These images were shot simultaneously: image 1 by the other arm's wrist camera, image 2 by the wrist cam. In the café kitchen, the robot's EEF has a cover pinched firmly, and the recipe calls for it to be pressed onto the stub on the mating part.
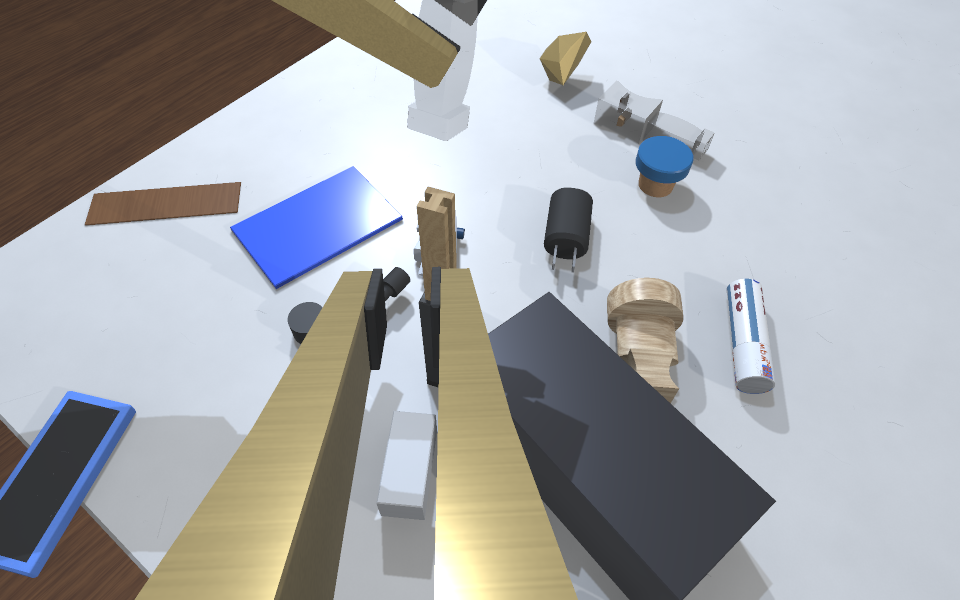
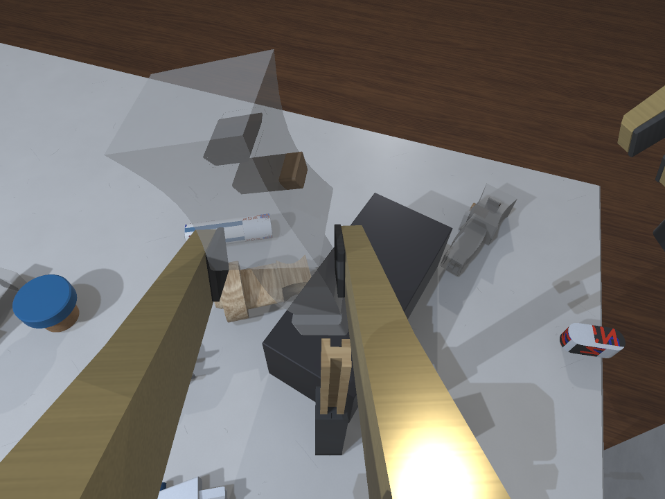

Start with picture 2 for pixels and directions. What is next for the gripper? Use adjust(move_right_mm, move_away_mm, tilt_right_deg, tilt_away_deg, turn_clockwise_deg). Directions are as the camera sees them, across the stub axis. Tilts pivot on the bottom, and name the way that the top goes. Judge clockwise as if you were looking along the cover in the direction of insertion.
adjust(4.3, -0.3, 18, 0, -8)

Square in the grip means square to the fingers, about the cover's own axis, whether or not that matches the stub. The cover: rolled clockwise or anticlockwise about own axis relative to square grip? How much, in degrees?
Clockwise, 11 deg
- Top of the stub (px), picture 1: [435, 199]
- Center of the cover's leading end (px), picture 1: [437, 128]
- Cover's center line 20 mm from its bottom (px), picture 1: [443, 72]
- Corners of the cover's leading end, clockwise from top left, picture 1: [405, 128], [429, 114], [468, 127], [446, 142]
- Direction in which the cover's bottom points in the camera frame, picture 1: [-0.14, 0.78, 0.61]
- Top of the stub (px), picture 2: [336, 352]
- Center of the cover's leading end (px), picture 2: [327, 312]
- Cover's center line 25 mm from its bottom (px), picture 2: [301, 273]
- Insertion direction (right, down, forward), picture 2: [-0.03, 0.58, 0.82]
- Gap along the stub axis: 33 mm
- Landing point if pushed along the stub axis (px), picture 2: [325, 351]
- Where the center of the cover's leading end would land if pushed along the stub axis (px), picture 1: [440, 192]

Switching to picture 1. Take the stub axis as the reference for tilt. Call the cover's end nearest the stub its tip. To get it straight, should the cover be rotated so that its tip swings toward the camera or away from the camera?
Away from the camera

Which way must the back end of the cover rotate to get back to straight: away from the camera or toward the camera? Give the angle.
Toward the camera, 16°

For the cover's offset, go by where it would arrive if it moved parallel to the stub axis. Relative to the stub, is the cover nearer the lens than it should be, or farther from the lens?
Farther

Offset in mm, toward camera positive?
-4 mm
